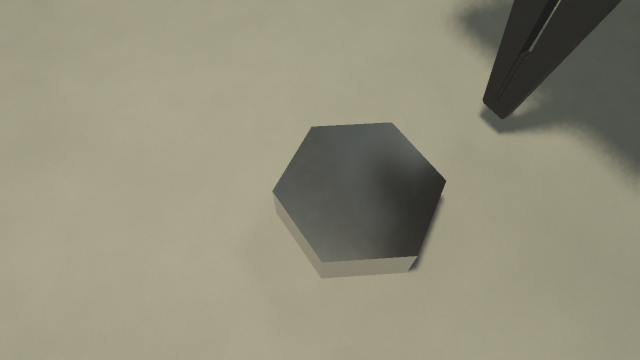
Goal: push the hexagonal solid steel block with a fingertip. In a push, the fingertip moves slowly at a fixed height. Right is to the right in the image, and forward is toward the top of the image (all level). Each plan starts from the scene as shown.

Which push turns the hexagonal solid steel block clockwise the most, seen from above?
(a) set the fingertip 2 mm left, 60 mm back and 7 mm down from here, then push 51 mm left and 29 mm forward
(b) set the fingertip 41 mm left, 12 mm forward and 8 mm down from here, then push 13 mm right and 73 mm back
(b)

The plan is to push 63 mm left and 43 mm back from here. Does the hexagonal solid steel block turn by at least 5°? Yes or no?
No

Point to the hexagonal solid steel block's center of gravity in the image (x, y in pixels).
(357, 197)
